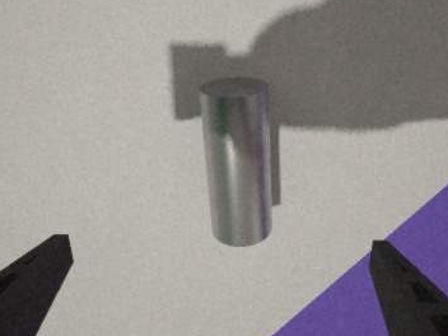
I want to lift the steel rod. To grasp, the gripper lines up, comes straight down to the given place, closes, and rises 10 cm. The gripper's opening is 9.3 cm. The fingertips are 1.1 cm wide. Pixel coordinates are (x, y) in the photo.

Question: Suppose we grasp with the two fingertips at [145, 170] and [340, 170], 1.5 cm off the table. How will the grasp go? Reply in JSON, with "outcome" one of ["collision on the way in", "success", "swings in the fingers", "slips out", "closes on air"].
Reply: {"outcome": "success"}
